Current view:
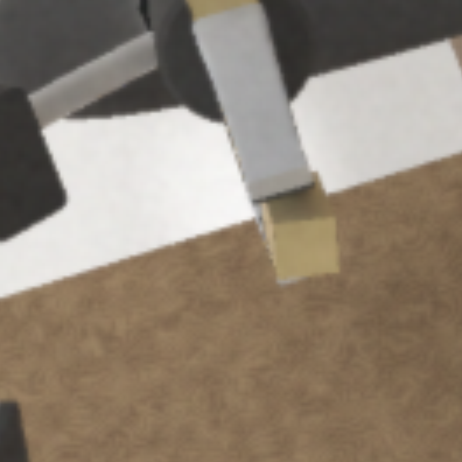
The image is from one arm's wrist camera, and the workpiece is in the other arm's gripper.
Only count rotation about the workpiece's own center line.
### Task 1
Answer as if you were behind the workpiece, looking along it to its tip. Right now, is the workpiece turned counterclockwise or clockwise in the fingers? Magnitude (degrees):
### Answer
10 deg counterclockwise

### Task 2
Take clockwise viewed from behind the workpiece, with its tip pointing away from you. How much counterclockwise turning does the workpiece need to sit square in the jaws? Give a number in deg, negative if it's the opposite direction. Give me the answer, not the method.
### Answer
-10

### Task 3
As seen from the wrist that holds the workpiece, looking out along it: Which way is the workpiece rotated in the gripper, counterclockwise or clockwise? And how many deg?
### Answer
10 deg counterclockwise

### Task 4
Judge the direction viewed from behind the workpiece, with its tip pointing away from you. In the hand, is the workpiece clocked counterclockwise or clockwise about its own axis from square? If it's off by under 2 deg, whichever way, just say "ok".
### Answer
Counterclockwise
